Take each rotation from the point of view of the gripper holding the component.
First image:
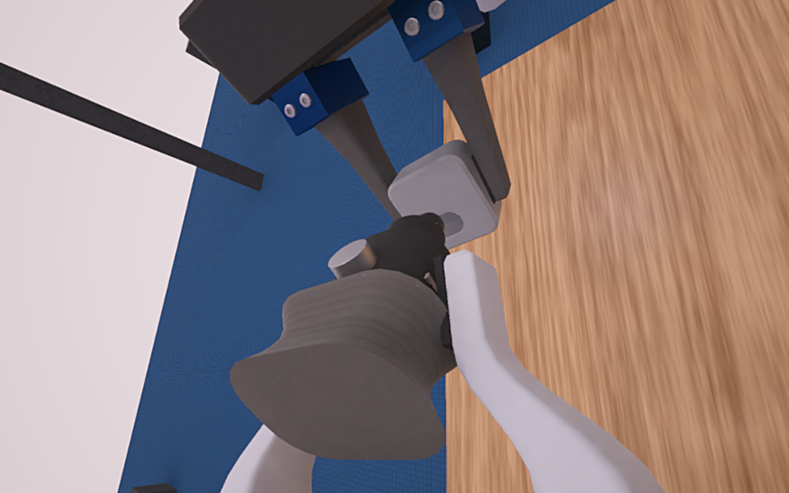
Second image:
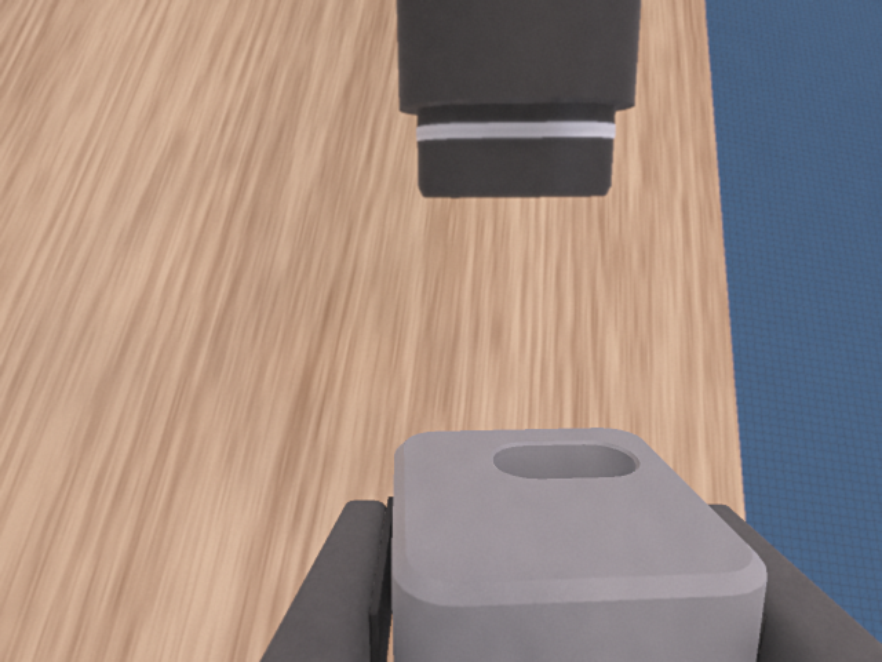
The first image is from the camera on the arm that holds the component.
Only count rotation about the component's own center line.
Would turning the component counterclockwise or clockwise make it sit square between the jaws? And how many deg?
Counterclockwise, 5.0°
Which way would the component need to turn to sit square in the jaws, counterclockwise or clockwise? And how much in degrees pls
Counterclockwise, 5.0°
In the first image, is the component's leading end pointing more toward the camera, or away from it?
Away
